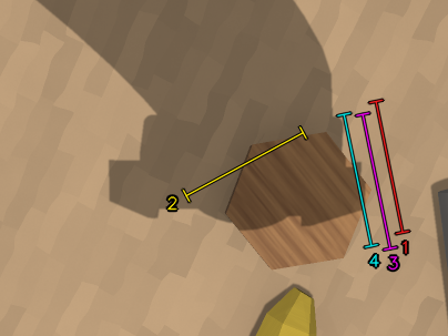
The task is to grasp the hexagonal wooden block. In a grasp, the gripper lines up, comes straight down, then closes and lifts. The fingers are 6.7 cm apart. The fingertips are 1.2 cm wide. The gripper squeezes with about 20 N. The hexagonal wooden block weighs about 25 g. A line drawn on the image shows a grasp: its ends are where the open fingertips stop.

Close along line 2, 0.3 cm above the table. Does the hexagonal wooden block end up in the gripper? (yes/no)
no
